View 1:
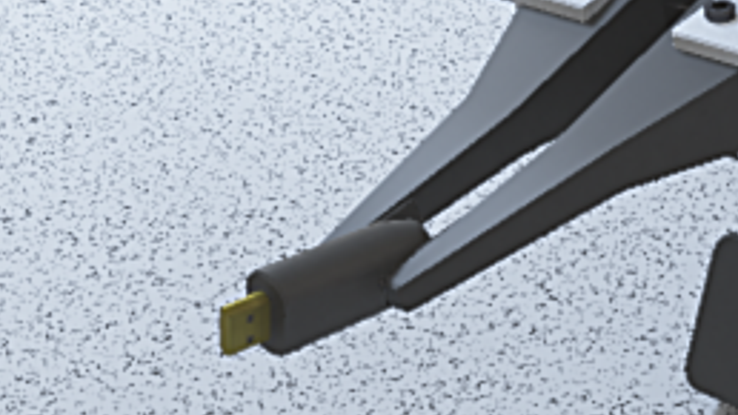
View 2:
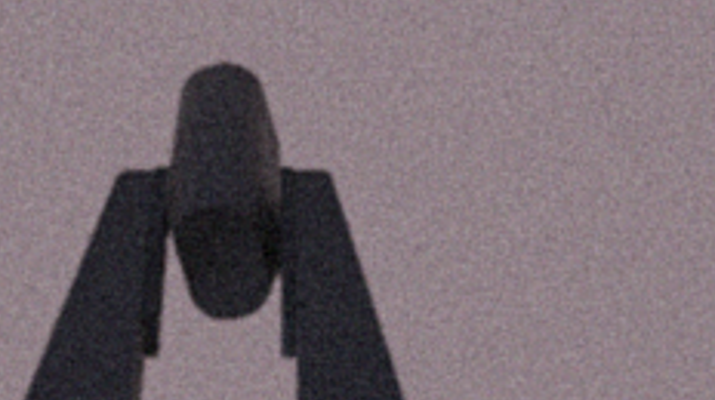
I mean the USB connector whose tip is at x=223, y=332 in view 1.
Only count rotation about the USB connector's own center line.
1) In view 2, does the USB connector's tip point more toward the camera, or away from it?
Away
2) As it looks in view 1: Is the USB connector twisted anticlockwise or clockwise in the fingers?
Clockwise
